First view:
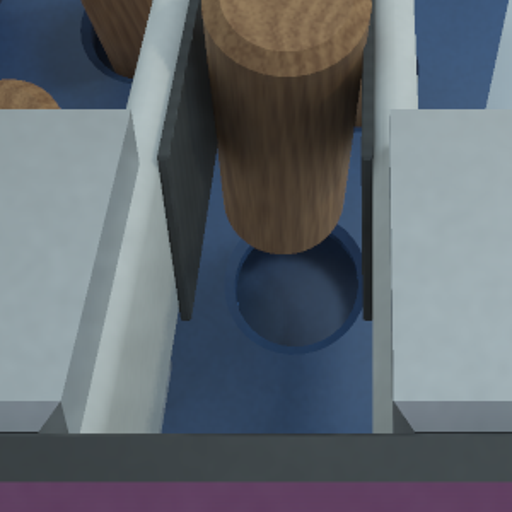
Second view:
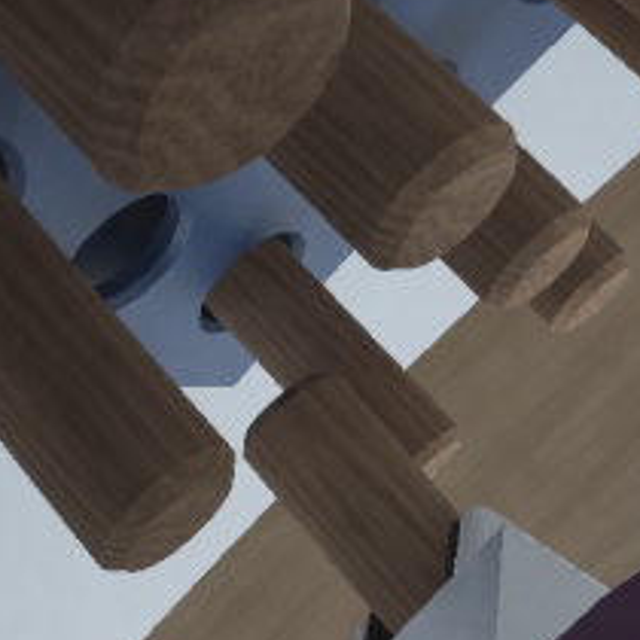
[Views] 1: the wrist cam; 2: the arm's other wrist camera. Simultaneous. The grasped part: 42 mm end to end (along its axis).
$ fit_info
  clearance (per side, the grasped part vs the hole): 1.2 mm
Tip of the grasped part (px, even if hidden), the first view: [283, 200]
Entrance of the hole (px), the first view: [295, 281]
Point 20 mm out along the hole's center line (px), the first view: [284, 232]
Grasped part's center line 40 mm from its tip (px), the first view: [286, 6]
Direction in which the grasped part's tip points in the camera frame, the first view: [-0.07, 0.48, 0.87]
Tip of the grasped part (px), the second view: [283, 407]
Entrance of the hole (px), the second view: [127, 257]
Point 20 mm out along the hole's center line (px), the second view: [255, 401]
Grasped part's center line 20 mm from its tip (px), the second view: [424, 571]
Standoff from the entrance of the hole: 22 mm
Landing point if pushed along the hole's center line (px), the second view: [147, 255]
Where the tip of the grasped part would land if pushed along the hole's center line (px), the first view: [296, 256]

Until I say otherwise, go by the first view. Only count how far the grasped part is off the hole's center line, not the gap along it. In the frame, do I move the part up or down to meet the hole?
down

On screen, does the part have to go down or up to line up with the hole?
Down

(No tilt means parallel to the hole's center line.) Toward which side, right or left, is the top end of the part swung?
right

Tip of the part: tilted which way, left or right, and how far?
4° to the left

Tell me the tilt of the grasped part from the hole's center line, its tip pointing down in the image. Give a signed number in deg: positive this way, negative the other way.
2

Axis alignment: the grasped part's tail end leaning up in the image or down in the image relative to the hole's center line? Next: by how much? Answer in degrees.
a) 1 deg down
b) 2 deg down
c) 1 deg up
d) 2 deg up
d

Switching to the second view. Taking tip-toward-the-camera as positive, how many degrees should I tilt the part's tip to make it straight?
-4 degrees
